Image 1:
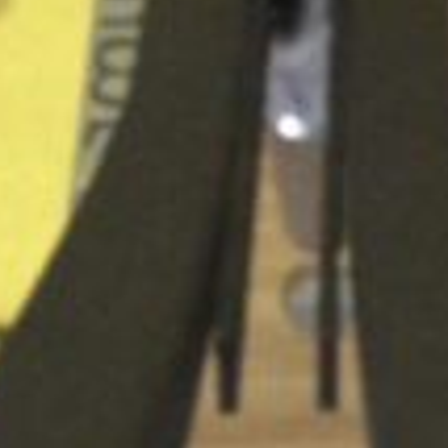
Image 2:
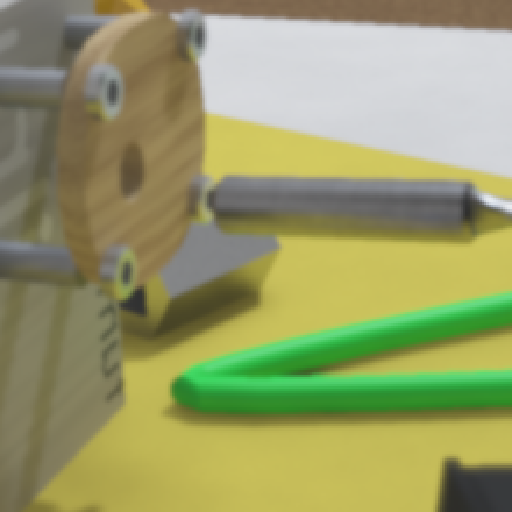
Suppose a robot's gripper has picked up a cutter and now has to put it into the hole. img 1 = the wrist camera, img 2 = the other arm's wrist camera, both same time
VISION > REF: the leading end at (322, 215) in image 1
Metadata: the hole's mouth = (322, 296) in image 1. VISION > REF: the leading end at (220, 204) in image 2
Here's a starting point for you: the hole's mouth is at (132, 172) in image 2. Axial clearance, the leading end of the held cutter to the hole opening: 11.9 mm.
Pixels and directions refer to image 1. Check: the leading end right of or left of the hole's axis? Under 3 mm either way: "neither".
neither

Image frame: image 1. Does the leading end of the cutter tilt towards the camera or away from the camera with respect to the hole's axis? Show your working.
If it were straight, the cutter would be seen about 20° from end-on
It's seen about 18° from end-on
Its tail end leans 20 - 18 = 2° towards the camera, so its leading end points away from the camera
Final answer: Away

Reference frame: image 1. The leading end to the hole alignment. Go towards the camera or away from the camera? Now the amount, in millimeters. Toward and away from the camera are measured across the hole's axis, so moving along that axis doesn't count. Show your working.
Image 1: leading end at (322, 215), hole at (322, 296)
Image 2: leading end at (220, 204), hole at (132, 172)
Let g be the gap along the axis, d the offset away from image 1's camera, and s the offset to the right in image 1
s ≈ 0.6 mm
In image 1 it looks 6.7 mm out along the axis: 0.3 g + 0.95 d - 0.01 s = 6.7
In image 2 it looks 11.2 mm out along the axis: 0.92 g + 0.17 d - 0.36 s = 11.2
Solving: g = 11.8 mm, d = 3.3 mm
Final answer: Towards, 3.3 mm
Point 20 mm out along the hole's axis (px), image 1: (315, 219)
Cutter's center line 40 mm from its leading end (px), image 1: (303, 38)
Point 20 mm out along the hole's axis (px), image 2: (282, 183)
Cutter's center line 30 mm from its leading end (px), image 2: (465, 212)
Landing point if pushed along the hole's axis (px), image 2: (133, 197)
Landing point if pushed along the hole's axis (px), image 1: (325, 260)

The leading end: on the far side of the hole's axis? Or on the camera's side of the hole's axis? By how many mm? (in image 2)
Far side, 0.8 mm
